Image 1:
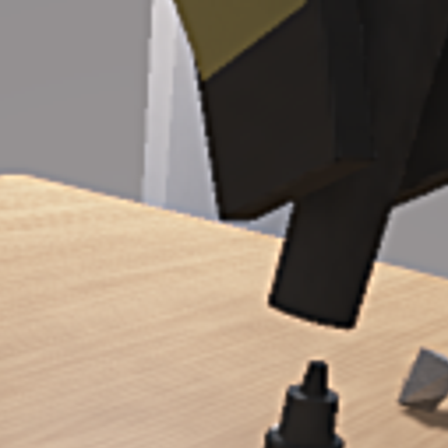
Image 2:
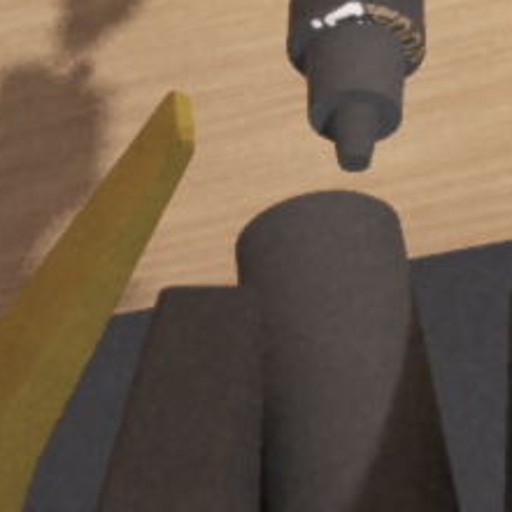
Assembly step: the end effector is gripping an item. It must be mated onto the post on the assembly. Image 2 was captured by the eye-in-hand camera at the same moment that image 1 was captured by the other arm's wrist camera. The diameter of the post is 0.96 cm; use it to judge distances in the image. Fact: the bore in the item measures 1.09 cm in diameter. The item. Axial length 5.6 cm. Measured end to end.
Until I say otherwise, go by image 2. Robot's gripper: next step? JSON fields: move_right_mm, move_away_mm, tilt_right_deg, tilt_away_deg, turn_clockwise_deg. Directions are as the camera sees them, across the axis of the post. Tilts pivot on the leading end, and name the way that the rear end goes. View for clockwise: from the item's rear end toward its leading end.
{"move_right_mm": 2.9, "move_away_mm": 0.1, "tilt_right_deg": -10, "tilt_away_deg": 0, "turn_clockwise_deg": 0}
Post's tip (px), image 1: (318, 362)
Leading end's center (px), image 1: (310, 316)
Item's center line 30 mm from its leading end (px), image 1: (375, 89)
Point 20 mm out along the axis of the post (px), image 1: (341, 224)
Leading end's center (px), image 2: (318, 236)
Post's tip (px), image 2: (354, 163)
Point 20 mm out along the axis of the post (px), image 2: (350, 387)
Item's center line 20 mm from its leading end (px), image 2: (355, 481)
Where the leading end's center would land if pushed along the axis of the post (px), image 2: (320, 162)
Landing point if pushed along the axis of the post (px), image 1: (303, 363)
